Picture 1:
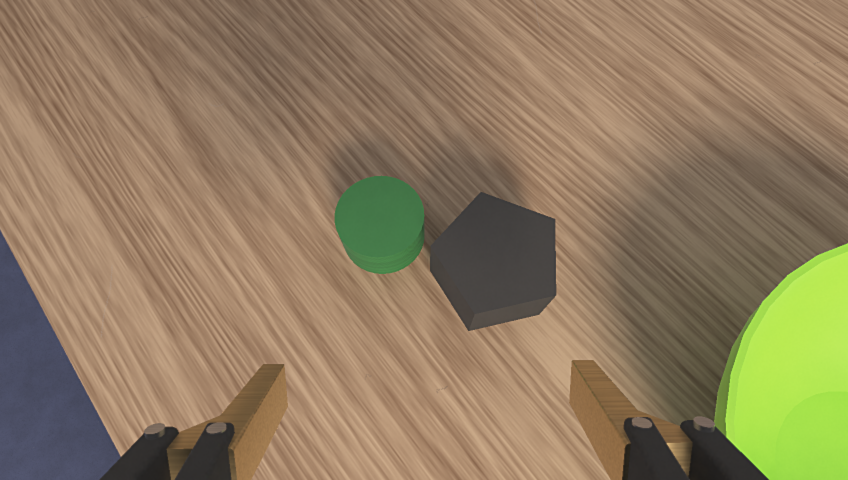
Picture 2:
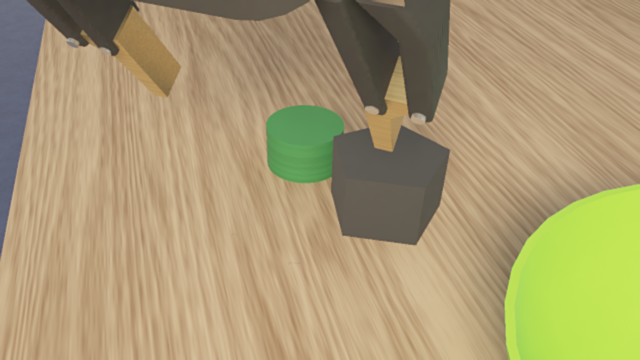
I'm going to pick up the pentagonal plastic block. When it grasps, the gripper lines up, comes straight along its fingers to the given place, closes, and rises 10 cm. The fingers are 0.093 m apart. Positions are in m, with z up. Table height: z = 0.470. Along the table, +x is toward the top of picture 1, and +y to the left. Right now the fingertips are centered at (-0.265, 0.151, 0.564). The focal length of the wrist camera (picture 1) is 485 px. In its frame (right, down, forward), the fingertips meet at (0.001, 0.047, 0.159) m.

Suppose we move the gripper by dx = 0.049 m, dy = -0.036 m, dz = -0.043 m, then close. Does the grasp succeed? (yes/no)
no
